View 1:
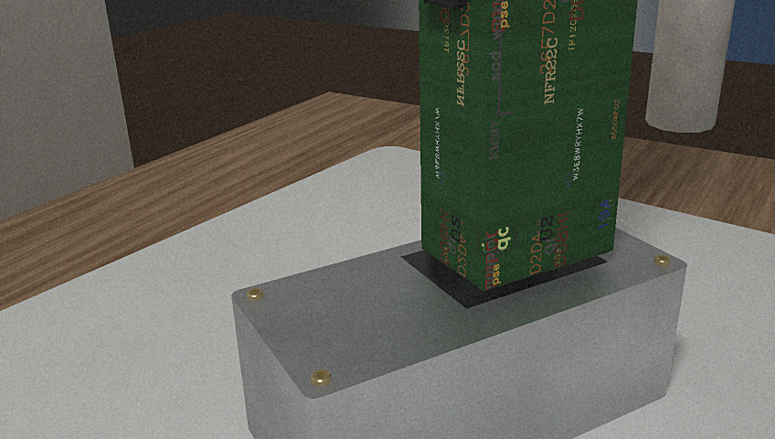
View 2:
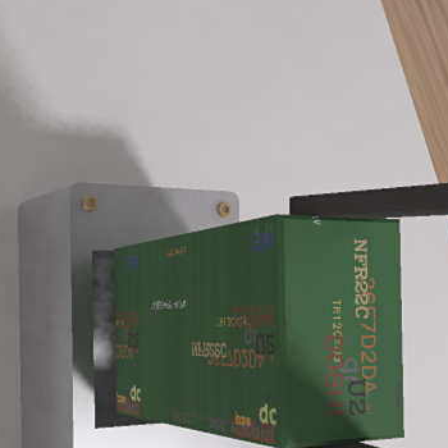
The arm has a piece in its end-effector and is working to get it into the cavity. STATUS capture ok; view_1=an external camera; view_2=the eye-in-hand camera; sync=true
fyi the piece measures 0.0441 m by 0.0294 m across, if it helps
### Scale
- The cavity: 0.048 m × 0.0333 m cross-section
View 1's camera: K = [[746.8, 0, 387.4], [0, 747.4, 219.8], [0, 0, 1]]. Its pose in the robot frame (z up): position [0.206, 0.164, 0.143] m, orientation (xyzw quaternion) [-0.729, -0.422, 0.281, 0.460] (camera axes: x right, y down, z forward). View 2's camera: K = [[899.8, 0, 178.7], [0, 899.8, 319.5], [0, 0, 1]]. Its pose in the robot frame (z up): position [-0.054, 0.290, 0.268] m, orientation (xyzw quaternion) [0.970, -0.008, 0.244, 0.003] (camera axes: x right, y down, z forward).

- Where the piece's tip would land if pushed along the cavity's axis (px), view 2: (158, 329)
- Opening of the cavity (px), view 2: (148, 337)
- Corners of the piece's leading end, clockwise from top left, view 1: (426, 251), (543, 220), (607, 252), (483, 291)
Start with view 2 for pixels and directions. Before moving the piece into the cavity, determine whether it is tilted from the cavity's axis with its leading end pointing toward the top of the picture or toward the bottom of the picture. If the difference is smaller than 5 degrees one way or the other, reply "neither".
neither
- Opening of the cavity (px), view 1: (502, 259)
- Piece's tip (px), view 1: (516, 252)
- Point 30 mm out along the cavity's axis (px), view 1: (507, 159)
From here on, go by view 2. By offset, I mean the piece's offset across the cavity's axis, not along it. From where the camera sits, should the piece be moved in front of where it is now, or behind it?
in front
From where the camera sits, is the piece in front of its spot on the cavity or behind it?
behind
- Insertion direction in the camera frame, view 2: [-0.47, 0.00, 0.88]
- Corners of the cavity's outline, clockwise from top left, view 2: (92, 250), (199, 252), (202, 420), (94, 428)
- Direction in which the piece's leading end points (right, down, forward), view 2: [-0.44, 0.01, 0.90]
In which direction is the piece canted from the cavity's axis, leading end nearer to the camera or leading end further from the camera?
Further
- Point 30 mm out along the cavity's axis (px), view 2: (202, 340)
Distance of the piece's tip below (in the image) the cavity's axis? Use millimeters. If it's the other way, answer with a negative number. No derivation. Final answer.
-2.4
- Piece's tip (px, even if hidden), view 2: (163, 329)
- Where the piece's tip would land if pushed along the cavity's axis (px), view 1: (515, 261)
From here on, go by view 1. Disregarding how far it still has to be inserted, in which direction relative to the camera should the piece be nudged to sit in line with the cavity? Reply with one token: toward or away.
away
